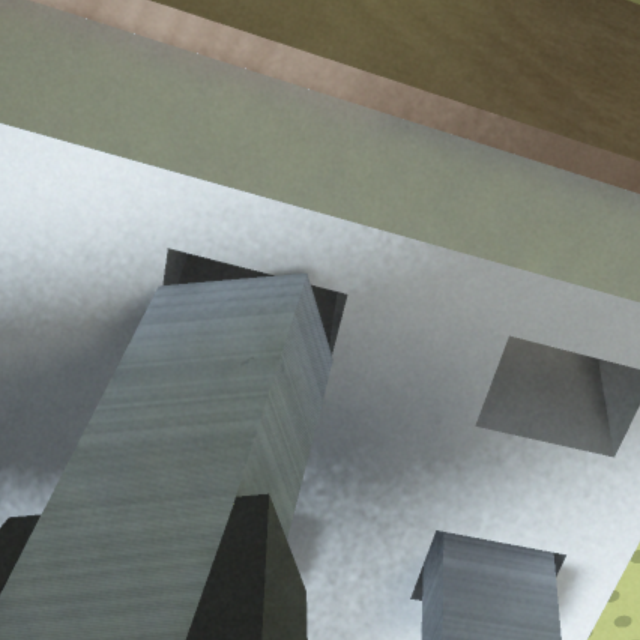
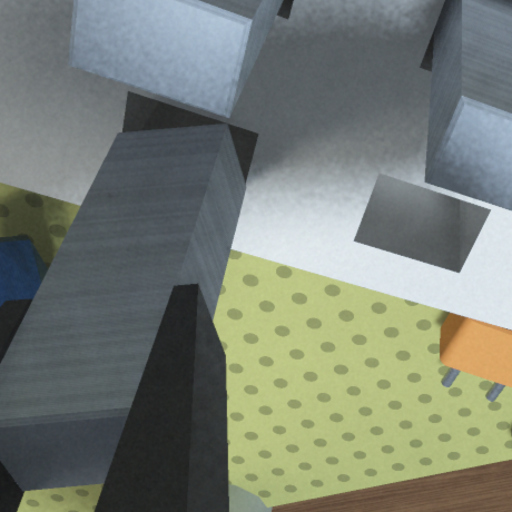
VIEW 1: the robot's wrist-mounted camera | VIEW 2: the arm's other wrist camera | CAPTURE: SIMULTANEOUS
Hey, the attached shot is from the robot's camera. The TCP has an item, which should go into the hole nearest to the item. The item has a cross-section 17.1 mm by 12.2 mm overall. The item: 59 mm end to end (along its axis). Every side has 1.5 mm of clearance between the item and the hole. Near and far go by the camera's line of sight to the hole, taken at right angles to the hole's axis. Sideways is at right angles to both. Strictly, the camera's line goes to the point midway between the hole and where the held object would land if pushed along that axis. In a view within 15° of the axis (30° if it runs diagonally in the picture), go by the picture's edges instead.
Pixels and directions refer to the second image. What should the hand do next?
Swing the item's back end 3° left, pivoting on its tip. Twist it 25° clockwise, as seen from its back end. Then slide it straight in.
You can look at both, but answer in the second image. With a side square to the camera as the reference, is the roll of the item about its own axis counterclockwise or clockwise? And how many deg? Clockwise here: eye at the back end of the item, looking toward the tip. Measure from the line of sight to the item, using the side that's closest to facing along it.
Counterclockwise, 32°
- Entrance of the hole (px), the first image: x=249, y=324
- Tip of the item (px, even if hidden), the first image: x=249, y=321
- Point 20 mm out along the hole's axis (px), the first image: x=224, y=428
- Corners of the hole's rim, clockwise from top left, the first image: x=167, y=247, x=348, y=294, x=322, y=392, x=153, y=353
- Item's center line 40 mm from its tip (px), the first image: x=162, y=555
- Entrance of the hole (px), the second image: x=186, y=152
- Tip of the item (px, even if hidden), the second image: x=185, y=158
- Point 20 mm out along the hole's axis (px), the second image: x=150, y=224
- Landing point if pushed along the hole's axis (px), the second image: x=186, y=156
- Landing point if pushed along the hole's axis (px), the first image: x=250, y=318
